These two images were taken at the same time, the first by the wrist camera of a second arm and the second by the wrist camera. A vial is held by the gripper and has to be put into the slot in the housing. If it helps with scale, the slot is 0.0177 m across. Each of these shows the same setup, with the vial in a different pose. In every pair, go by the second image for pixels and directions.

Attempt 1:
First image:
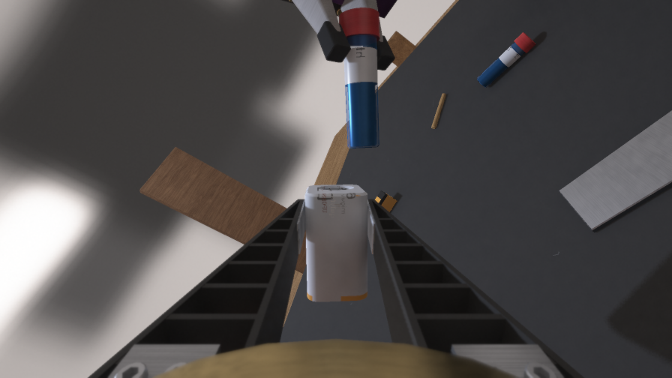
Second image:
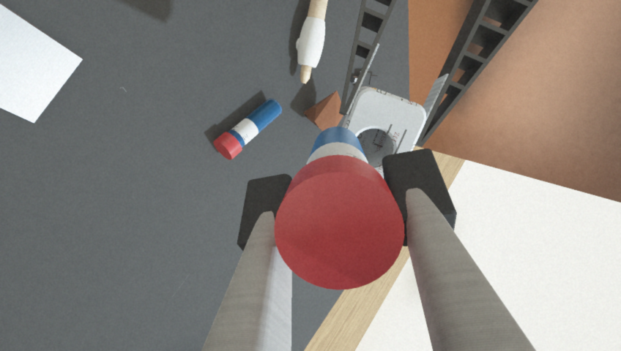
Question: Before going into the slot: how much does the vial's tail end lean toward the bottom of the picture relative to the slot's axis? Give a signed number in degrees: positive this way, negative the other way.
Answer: 0
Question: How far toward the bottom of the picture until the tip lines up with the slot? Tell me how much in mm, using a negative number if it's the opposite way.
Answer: +4
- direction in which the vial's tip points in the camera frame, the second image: [0.07, -0.27, 0.96]
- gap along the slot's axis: 21 mm

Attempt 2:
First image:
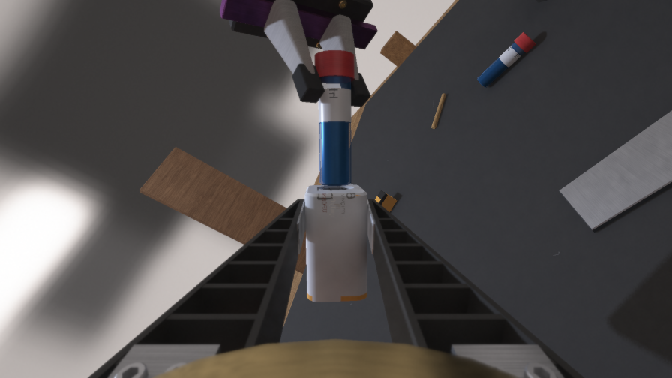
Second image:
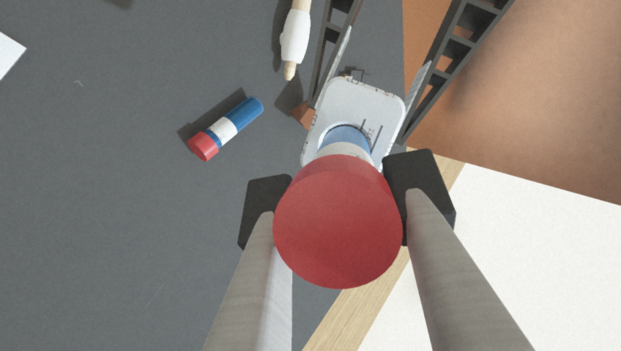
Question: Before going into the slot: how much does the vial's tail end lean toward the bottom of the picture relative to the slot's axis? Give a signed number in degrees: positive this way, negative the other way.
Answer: 0
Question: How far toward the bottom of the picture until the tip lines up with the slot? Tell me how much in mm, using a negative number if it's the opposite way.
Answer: 0
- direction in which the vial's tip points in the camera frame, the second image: [0.12, -0.27, 0.96]
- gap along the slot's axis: 2 mm

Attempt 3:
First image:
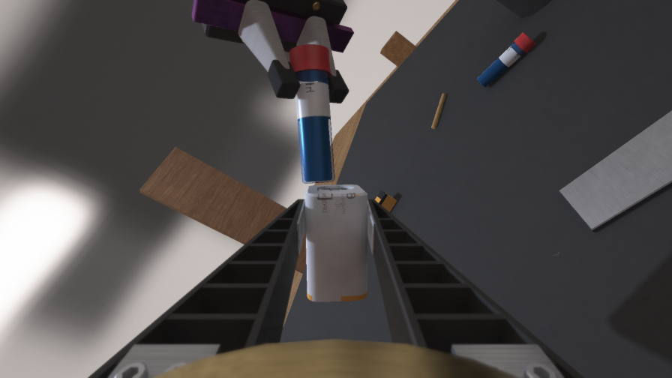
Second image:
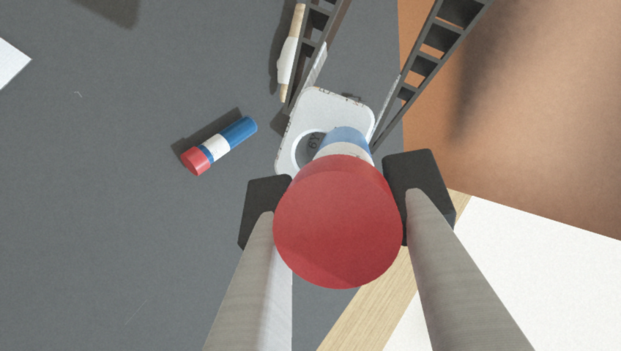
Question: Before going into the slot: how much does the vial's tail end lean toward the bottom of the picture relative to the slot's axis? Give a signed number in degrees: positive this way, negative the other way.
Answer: +6
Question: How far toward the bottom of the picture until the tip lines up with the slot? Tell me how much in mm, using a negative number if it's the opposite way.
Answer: +3
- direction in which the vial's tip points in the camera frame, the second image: [0.12, -0.27, 0.96]
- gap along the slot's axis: 4 mm

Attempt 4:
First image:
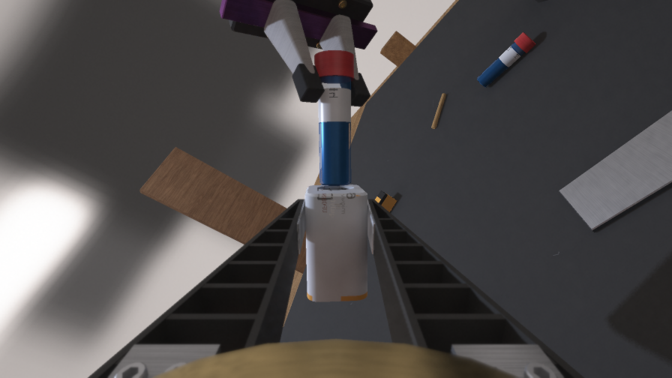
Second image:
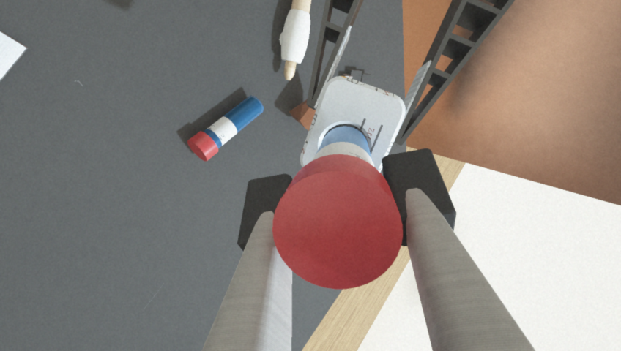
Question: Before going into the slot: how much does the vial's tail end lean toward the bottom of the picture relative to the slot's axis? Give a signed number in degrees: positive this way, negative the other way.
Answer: 0
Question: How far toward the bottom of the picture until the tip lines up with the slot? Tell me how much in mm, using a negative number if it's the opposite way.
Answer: 0
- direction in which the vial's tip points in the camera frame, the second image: [0.12, -0.27, 0.96]
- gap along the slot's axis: 2 mm

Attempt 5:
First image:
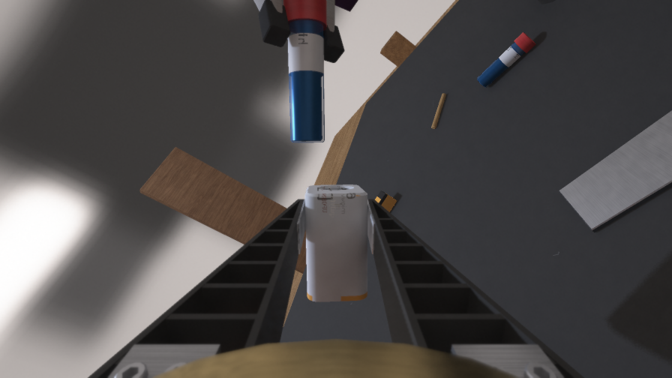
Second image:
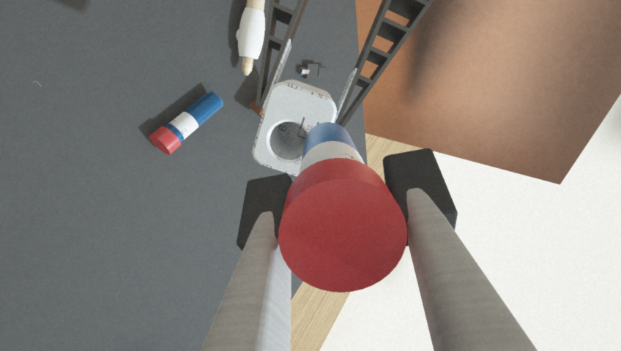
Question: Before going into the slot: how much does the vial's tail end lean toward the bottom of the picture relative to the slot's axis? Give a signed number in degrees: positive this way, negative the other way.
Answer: 0
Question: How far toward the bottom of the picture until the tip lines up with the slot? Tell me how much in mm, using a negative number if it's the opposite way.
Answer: +4
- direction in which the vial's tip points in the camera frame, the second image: [0.01, -0.31, 0.95]
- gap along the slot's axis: 24 mm
